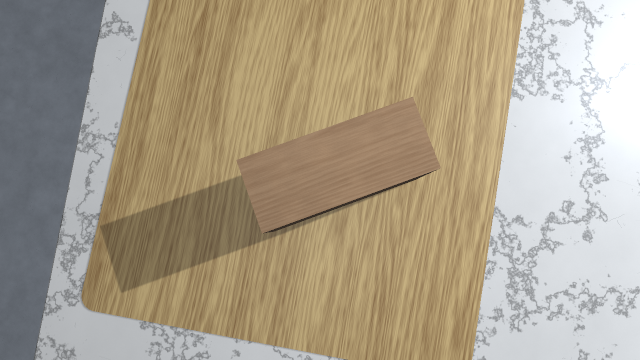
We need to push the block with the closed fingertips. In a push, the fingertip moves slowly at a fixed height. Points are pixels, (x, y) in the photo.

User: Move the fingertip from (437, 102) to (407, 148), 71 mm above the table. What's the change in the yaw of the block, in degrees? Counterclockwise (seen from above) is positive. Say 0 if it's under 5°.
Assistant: -10
